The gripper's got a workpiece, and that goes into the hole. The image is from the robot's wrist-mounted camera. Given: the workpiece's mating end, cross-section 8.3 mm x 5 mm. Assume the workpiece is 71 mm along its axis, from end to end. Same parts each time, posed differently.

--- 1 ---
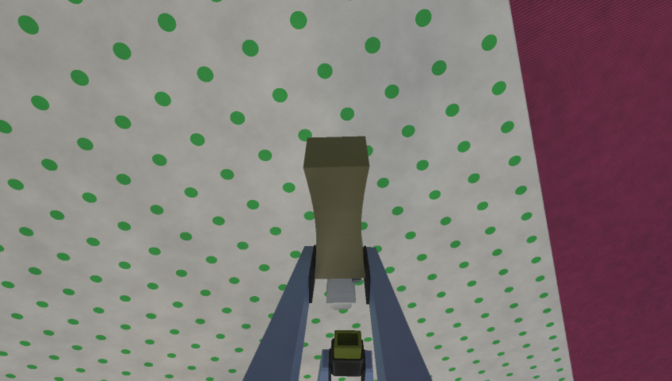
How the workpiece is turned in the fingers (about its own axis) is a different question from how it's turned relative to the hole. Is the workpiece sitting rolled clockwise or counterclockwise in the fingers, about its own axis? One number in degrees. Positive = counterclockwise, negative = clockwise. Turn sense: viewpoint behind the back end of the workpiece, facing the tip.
1

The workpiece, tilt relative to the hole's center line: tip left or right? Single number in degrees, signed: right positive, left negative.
2

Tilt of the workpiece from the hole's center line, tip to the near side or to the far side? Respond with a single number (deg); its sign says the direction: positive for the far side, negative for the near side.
-3

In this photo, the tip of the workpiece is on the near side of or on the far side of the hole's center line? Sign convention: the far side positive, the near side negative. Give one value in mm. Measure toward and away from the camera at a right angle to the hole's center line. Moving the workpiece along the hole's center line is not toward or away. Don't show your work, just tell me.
3.2

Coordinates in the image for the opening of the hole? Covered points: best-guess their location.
(347, 338)

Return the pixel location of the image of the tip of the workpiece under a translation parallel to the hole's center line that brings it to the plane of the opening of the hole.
(340, 331)

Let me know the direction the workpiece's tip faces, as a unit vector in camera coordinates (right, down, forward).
[0.03, 0.80, 0.60]

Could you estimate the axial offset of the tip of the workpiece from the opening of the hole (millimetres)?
19.8 mm

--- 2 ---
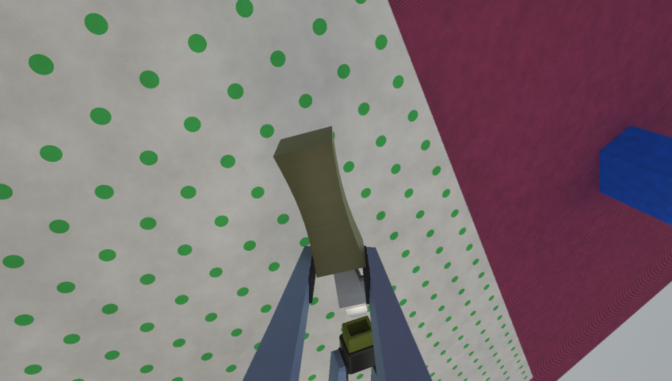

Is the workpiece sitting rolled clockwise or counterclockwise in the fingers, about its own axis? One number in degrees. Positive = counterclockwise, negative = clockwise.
2

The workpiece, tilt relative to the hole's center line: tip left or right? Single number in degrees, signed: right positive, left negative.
13

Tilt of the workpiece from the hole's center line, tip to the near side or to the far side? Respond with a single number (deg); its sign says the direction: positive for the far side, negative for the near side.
-9

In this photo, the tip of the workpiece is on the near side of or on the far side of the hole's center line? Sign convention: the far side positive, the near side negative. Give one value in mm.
-1.3

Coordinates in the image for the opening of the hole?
(358, 327)

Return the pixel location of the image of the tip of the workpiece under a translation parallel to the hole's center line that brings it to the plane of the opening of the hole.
(358, 330)

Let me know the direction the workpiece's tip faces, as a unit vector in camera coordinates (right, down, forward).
[0.25, 0.87, 0.42]

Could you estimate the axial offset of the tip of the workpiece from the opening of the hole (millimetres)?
11.5 mm

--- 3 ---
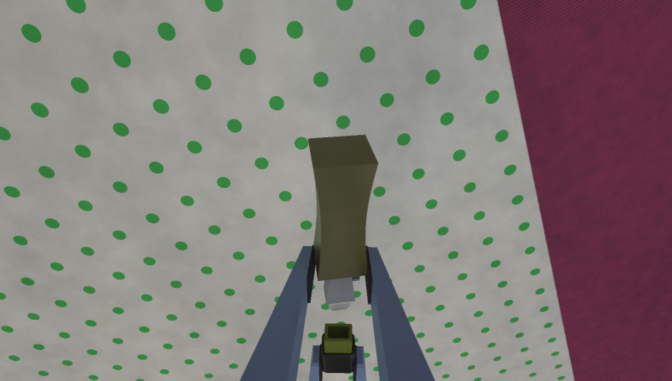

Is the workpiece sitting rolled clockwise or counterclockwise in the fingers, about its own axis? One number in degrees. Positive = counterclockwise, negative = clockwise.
10

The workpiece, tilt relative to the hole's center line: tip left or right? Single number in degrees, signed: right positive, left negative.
0

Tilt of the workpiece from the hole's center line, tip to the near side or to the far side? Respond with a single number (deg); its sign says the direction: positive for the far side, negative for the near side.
0

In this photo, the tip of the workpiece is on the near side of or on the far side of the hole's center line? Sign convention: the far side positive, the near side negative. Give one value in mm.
1.9

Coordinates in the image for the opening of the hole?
(338, 331)

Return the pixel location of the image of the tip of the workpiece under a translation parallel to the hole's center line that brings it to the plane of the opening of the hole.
(338, 327)

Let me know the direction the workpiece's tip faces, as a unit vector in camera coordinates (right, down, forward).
[0.00, 0.80, 0.60]

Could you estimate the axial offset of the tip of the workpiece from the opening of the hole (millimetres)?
14.8 mm

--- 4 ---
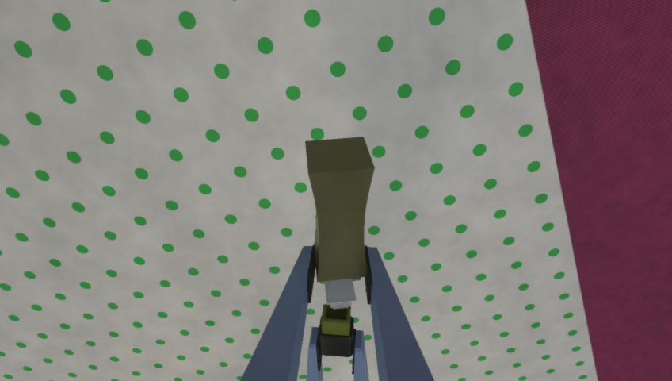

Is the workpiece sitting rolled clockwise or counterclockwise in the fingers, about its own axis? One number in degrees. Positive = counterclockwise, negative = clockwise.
8

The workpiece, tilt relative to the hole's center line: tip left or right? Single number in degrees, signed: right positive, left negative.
0

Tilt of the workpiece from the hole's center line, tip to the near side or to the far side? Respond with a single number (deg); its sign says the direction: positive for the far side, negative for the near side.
2

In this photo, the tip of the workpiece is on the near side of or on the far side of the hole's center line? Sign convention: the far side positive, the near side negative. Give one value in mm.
-0.1

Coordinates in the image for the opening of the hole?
(336, 313)

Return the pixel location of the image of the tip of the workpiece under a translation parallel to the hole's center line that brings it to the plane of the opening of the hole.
(340, 313)

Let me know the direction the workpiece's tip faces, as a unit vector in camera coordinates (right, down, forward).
[0.02, 0.78, 0.62]

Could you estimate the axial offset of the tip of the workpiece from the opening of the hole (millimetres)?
5.6 mm
